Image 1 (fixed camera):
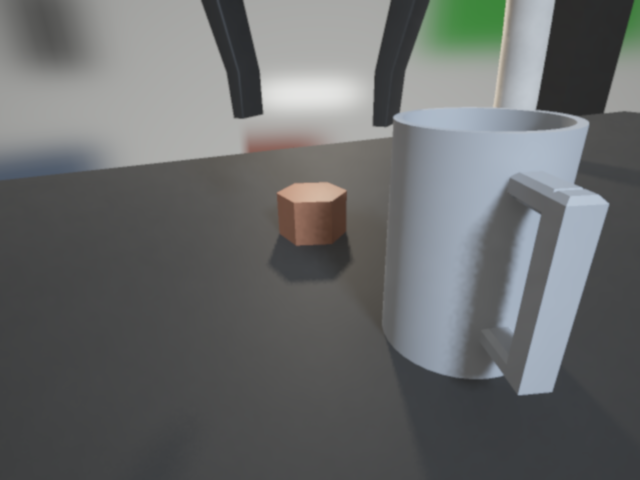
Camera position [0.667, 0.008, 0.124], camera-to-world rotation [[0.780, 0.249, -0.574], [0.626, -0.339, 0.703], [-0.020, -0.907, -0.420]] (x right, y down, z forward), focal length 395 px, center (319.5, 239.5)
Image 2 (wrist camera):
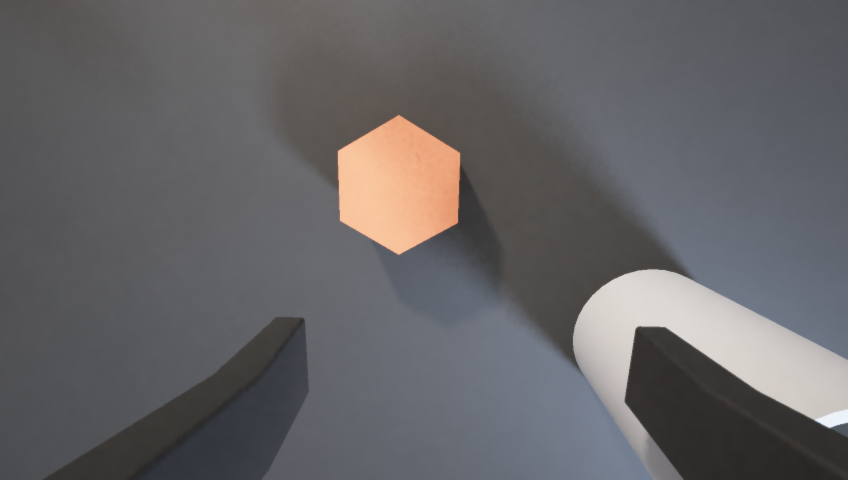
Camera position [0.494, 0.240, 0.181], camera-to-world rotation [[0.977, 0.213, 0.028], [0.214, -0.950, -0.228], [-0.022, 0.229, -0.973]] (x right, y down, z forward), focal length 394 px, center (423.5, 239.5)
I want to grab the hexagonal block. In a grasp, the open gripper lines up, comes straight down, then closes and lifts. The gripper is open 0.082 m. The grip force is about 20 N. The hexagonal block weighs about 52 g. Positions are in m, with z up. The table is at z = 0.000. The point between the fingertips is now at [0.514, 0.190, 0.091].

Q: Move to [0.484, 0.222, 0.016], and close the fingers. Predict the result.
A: It's held firmly, and lifts cleanly.

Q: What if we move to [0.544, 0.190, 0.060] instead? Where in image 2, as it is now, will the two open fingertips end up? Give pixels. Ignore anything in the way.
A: [424, 328] and [672, 334]

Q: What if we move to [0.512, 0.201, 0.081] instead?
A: [318, 300] and [621, 308]
